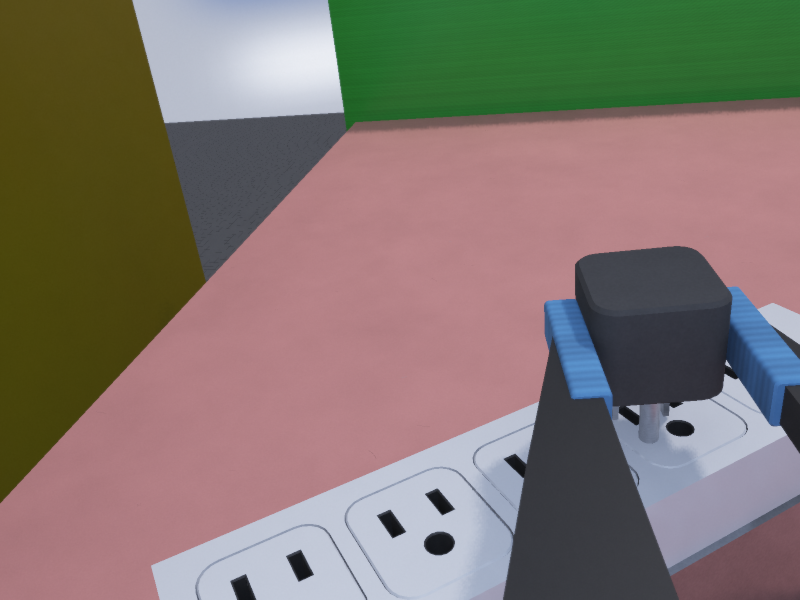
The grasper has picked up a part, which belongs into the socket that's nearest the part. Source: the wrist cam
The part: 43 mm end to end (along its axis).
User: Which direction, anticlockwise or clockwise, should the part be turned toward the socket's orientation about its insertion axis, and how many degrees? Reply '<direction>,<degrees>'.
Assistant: anticlockwise,29
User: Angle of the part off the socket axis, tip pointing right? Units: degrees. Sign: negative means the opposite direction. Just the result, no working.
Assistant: 1
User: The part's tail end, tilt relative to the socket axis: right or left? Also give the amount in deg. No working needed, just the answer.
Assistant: 1° left
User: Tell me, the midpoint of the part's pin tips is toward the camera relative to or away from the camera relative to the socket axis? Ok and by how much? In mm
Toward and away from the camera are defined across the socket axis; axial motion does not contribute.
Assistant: 4 mm toward
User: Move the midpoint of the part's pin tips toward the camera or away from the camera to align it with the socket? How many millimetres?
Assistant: 4 mm away
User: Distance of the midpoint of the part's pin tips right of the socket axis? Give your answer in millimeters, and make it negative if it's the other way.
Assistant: -5
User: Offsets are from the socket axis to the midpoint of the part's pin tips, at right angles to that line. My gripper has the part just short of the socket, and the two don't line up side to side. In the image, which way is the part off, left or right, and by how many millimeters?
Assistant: Left, 5 mm
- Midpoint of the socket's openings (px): (662, 416)
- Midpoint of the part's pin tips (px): (642, 423)
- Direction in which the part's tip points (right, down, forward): [0.13, 0.87, 0.48]
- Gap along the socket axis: 0 mm
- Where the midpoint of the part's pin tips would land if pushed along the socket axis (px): (642, 424)
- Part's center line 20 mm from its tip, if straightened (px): (646, 358)
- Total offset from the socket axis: 7 mm
